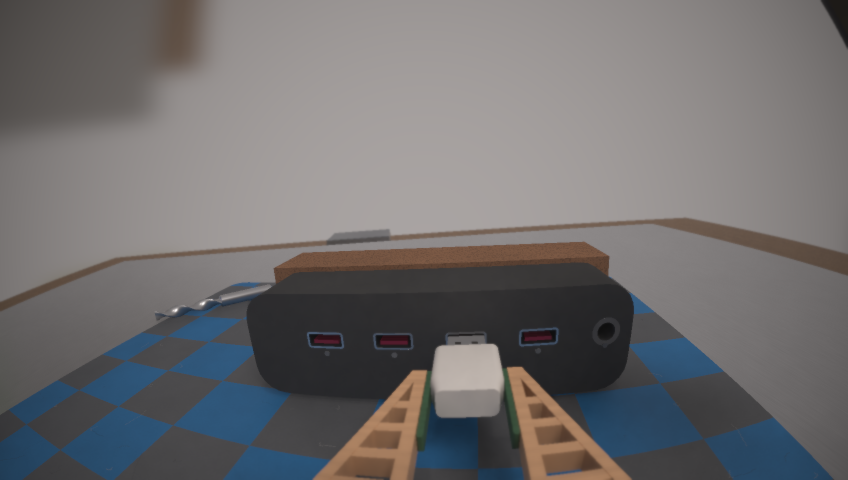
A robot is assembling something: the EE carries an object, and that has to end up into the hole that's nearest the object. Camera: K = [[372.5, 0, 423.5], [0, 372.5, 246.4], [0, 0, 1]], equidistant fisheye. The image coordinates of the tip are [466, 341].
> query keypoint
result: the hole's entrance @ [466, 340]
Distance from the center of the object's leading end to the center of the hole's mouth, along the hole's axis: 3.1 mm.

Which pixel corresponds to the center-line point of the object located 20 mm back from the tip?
[467, 371]
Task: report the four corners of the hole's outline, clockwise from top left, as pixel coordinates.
[447, 334], [484, 333], [484, 346], [448, 347]
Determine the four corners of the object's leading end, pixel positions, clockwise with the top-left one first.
[448, 336], [484, 334], [484, 347], [448, 348]
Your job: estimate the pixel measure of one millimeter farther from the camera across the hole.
2.6
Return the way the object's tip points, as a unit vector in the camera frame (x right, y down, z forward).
[0.09, -0.19, 0.98]
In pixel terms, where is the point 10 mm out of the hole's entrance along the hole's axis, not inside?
[466, 353]
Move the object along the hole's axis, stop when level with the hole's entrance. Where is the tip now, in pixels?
[466, 337]
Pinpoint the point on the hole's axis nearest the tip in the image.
[466, 344]
